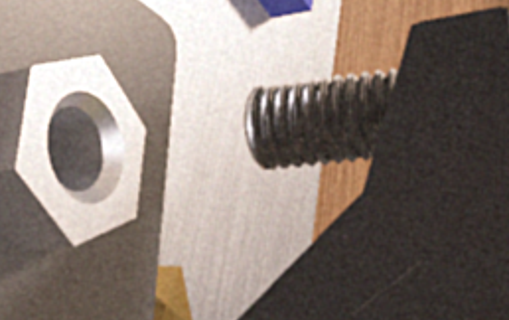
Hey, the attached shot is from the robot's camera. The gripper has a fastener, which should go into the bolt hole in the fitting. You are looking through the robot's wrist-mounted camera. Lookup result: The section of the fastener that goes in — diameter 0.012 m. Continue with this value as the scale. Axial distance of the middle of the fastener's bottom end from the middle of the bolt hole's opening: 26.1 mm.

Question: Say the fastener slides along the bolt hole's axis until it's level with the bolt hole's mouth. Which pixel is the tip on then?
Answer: [97, 154]
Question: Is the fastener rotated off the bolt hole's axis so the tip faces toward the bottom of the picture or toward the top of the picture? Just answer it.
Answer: Up
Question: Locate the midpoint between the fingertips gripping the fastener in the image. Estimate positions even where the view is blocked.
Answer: [485, 63]
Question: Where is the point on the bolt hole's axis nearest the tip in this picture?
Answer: [252, 119]
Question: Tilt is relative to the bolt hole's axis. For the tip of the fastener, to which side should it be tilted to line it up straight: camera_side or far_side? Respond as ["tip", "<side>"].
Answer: ["tip", "far_side"]
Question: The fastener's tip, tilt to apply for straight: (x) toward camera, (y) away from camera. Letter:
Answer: y
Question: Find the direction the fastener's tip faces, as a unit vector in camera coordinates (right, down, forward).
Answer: [-0.98, 0.11, 0.17]
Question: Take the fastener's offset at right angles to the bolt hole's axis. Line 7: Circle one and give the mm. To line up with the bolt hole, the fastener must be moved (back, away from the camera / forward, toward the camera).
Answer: Forward, toward the camera, 2 mm
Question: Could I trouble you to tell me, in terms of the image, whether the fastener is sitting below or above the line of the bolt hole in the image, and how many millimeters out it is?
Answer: Below, 1 mm
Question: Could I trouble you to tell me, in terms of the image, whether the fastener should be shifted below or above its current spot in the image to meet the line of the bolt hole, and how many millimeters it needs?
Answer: Above, 1 mm
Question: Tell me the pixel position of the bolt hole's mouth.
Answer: [87, 146]
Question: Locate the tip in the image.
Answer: [260, 127]
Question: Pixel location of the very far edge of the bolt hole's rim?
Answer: [114, 142]
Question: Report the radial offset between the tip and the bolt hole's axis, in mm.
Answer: 2 mm
